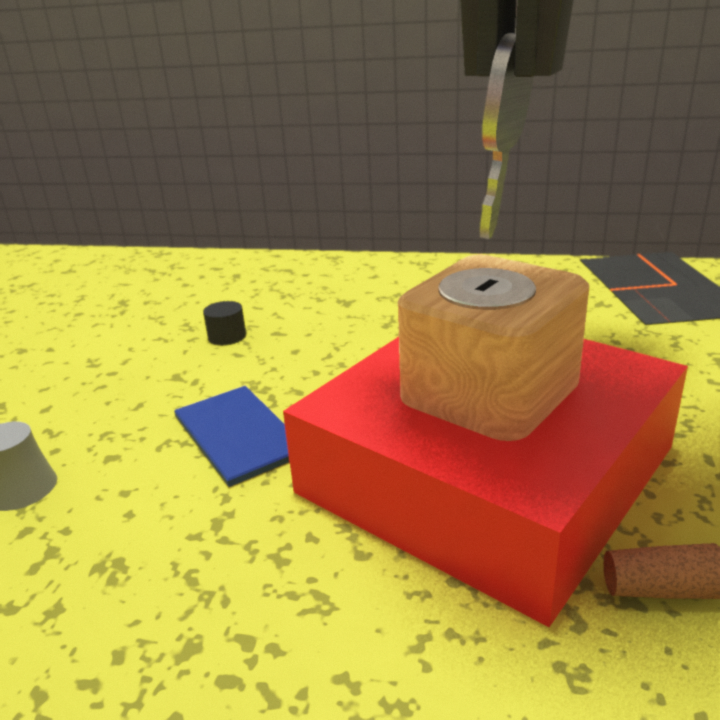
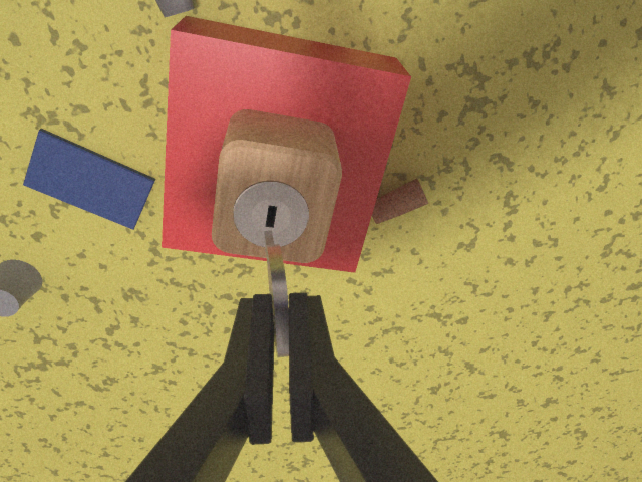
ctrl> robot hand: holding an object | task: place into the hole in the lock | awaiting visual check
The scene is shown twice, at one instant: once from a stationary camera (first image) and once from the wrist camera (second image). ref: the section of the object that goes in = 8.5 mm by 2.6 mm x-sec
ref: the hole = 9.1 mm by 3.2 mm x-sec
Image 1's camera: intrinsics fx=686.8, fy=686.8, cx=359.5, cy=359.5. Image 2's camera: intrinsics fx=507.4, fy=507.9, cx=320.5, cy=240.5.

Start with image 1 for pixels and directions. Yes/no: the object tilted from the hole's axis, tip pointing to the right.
No

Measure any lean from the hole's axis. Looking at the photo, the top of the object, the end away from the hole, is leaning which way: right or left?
right

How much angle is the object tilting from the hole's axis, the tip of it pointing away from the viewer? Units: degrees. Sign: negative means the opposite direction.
-3

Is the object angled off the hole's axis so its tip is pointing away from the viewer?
No

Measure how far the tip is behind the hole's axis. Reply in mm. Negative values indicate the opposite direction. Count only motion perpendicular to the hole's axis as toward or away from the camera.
0.1

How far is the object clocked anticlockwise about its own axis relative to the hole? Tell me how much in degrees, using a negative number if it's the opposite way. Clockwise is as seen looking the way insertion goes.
12
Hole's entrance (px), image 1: [486, 285]
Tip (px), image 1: [485, 237]
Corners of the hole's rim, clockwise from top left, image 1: [473, 289], [489, 279], [499, 281], [483, 291]
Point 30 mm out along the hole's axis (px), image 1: [490, 182]
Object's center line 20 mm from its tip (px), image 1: [498, 164]
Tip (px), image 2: [267, 238]
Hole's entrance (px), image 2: [271, 216]
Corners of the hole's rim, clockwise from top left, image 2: [268, 205], [277, 206], [273, 227], [265, 226]
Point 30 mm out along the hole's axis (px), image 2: [268, 263]
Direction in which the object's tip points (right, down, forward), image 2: [-0.16, -0.45, 0.88]
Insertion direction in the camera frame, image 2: [-0.06, -0.53, 0.84]
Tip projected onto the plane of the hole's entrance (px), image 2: [269, 217]
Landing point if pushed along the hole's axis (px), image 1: [484, 285]
